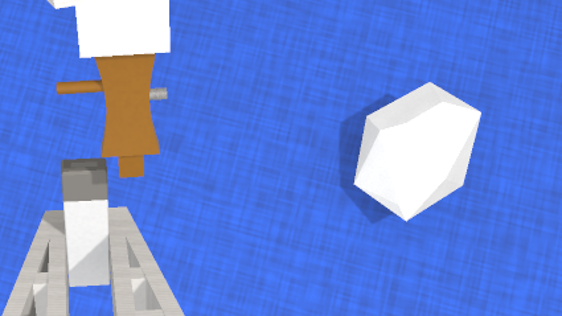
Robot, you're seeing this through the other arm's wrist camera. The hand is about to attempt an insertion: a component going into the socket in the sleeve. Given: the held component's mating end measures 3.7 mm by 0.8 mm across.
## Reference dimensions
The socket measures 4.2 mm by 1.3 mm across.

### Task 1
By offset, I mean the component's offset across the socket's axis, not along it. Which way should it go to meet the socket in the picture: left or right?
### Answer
Left
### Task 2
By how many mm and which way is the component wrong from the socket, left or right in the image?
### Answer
7.3 mm right
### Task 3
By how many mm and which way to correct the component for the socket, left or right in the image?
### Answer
7.3 mm left
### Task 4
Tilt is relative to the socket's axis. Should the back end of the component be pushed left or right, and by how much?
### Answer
Right, 3°
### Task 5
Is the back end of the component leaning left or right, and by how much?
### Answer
Left, 3°
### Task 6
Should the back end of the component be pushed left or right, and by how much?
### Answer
Right, 3°
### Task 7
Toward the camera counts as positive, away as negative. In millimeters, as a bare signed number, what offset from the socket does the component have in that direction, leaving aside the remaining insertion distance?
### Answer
7.2
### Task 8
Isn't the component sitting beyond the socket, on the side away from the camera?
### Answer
No
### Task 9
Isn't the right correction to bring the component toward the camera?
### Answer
No
